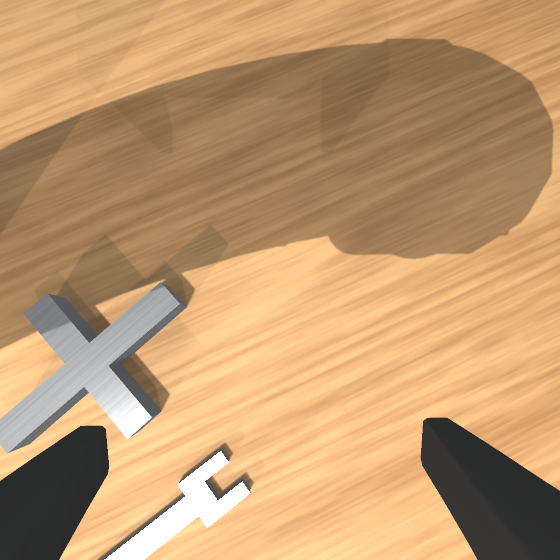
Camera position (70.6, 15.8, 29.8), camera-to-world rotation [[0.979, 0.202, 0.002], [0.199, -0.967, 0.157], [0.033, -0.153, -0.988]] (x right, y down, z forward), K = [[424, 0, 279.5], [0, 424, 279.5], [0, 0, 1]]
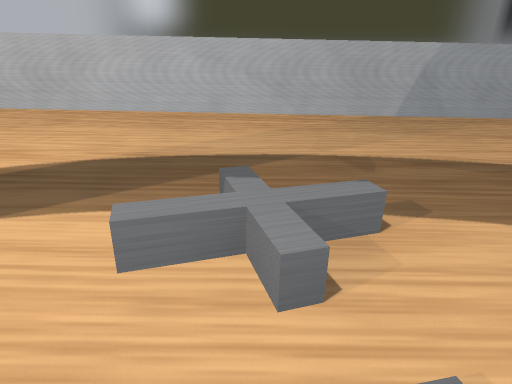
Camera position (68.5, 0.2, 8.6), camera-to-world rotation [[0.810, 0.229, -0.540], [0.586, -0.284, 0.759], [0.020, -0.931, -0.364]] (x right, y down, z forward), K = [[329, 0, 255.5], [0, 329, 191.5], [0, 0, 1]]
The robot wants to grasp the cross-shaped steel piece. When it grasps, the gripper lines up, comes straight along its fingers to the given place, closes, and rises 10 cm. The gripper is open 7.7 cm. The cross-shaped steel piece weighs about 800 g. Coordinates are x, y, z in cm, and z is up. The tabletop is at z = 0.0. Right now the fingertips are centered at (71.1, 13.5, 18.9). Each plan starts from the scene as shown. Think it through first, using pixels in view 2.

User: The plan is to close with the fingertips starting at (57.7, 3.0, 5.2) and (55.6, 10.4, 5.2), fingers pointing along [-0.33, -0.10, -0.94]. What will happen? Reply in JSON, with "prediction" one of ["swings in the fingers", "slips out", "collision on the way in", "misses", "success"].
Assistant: Open fingertips: (0, 187) and (162, 135)
Their height above the table: 5.2 cm
Way in: clear.
Between the pads: nothing. They close 2.7 cm short of it.
Answer: {"prediction": "misses"}

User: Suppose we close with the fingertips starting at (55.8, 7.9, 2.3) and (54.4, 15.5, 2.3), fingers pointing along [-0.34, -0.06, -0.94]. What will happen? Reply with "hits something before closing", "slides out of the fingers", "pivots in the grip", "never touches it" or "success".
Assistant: Open fingertips: (127, 208) and (216, 165)
Their height above the table: 2.3 cm
Way in: a finger hits the cross-shaped steel piece at (131, 211).
Answer: hits something before closing
